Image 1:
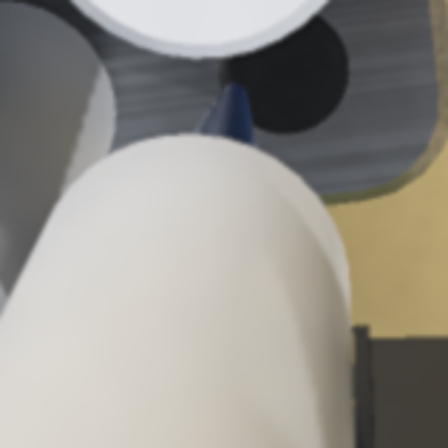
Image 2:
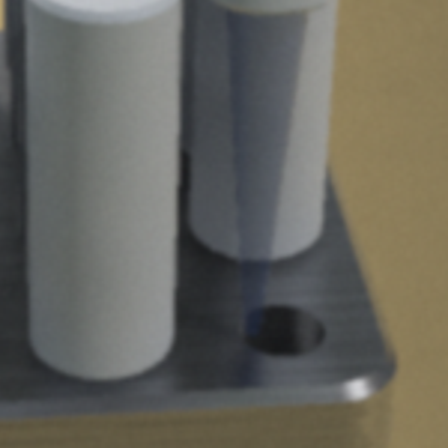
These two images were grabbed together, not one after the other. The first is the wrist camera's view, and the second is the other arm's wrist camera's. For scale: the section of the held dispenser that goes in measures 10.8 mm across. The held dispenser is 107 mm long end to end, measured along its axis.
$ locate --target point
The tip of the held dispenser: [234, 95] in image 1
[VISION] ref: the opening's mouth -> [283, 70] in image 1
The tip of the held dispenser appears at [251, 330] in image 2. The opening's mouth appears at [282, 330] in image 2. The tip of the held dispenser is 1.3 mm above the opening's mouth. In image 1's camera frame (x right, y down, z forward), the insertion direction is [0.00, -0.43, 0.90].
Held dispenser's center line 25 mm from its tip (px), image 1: [218, 170]
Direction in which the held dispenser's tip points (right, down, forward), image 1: [0.00, -0.39, 0.92]
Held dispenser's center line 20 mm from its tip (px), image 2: [257, 203]
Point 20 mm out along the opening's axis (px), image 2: [289, 208]
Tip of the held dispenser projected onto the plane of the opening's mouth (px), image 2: [250, 338]
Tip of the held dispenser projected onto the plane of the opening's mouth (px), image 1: [235, 91]
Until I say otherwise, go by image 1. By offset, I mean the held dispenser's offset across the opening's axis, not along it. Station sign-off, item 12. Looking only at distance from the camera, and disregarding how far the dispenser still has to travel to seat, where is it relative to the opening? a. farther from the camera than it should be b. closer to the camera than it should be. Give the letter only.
a
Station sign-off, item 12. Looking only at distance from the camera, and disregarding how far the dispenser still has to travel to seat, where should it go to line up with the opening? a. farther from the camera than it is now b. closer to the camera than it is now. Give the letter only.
b
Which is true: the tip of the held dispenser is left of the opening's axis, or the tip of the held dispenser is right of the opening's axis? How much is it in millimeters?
4.0 mm left
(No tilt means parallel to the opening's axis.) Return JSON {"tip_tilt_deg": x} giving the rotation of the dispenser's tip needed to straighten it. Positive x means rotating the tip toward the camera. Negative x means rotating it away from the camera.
{"tip_tilt_deg": 3}
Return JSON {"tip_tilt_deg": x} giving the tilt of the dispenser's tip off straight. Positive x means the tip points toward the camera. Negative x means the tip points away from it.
{"tip_tilt_deg": -3}
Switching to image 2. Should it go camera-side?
No.
